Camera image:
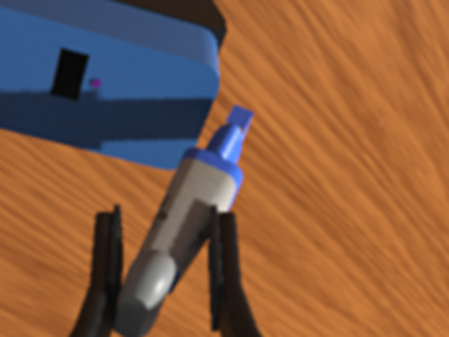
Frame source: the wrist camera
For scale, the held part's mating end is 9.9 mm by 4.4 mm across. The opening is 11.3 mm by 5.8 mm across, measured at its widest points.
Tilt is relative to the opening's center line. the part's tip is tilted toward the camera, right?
yes
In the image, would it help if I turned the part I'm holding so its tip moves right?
No
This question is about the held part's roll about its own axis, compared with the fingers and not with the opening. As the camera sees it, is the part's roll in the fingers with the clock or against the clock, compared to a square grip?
with the clock
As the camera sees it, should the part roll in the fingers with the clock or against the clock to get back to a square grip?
against the clock
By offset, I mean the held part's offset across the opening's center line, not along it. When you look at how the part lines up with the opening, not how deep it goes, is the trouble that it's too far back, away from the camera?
Yes
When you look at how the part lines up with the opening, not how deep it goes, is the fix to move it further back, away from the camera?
No
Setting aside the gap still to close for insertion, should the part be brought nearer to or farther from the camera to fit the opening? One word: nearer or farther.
nearer
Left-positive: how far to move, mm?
36.0 mm
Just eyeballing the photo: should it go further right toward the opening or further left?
It should go further left.
